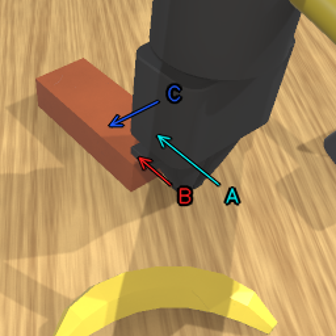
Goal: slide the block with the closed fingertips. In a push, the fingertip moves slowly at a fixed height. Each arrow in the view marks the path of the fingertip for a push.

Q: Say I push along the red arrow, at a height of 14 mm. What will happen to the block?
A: It slides along with almost no turn.
